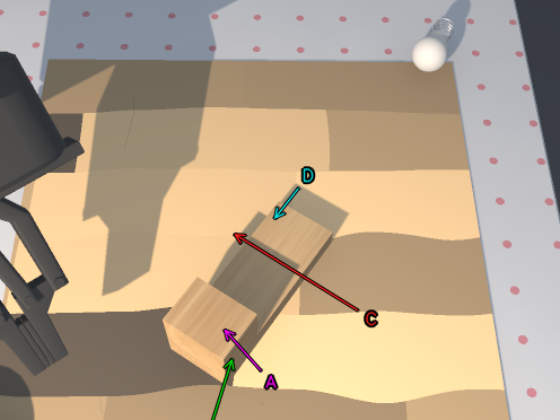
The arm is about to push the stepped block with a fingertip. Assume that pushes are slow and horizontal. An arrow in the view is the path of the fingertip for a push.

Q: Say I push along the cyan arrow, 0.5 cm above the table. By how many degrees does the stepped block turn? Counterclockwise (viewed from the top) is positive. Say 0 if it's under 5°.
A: 0
